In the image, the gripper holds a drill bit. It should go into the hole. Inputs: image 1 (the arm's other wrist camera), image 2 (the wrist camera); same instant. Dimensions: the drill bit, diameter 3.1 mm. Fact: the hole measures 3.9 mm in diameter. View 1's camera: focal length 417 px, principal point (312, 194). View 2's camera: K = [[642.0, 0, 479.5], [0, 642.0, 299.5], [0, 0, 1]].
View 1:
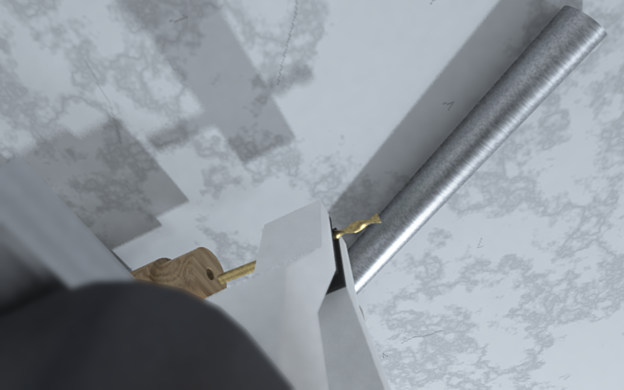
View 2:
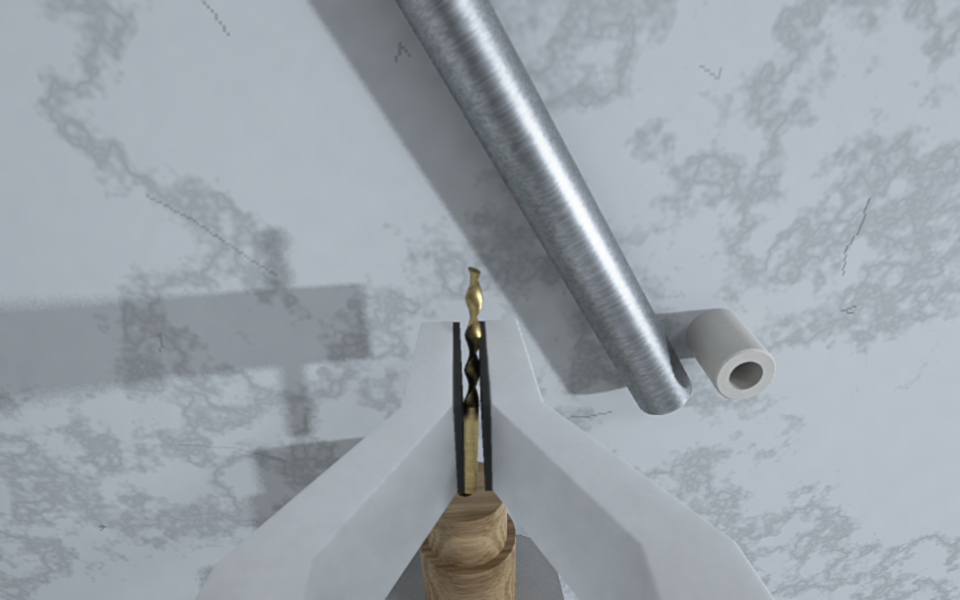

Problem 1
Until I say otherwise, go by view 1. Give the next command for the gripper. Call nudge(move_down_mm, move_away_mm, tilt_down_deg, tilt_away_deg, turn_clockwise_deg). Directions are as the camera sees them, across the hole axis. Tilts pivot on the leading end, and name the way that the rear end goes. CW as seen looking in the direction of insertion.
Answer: nudge(-2.7, 2.5, -2, -2, 0)

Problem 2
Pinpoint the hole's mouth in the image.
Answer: (210, 273)

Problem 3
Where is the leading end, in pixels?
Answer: (219, 279)

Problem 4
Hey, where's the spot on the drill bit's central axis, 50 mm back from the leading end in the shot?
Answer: (374, 219)

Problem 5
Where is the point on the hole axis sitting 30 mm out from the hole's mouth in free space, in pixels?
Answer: (295, 236)

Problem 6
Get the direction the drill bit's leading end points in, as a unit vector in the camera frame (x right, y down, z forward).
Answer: [-0.91, 0.37, 0.17]

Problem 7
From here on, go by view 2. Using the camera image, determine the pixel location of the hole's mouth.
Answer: (465, 489)

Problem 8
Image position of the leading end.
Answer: (469, 489)

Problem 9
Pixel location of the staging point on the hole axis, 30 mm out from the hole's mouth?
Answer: (459, 377)

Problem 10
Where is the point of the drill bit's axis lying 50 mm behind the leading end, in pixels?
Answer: (474, 278)

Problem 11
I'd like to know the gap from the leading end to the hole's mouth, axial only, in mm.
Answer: 3.4 mm

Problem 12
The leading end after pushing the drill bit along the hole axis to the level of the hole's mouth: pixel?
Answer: (470, 501)

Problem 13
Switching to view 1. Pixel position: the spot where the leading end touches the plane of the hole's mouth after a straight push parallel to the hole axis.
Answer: (210, 283)
